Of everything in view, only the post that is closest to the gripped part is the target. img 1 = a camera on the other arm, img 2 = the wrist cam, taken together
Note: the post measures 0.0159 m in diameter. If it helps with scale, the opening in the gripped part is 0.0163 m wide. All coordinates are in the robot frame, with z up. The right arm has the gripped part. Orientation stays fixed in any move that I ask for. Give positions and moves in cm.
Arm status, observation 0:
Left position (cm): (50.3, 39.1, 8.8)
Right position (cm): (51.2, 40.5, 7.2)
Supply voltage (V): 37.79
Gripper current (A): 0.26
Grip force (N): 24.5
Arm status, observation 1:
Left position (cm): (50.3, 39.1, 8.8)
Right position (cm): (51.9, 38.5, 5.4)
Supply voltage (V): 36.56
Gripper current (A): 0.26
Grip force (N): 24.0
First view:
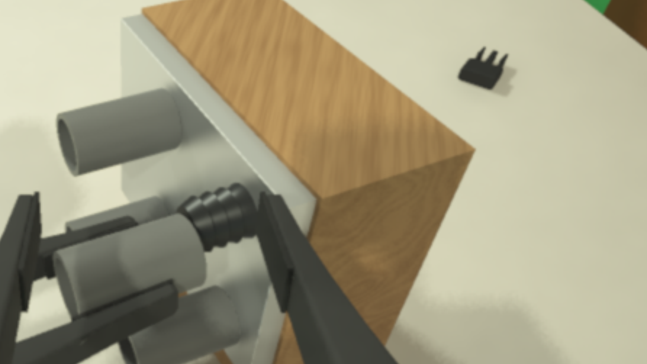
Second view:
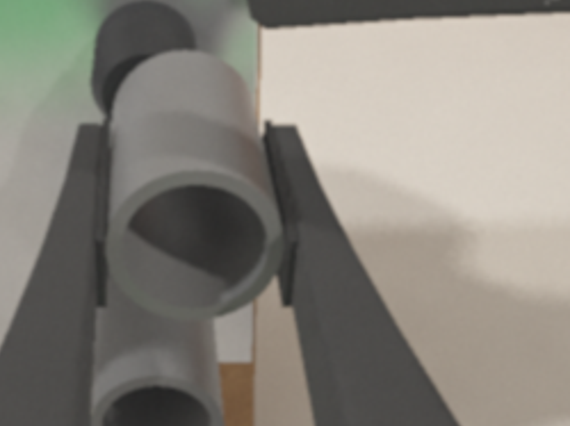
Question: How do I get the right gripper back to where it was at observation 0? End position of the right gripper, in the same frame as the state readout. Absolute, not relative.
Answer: (51.2, 40.5, 7.2)
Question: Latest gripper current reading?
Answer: 0.26 A
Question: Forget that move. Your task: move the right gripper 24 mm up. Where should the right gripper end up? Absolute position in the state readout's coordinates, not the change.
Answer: (51.9, 38.5, 7.8)
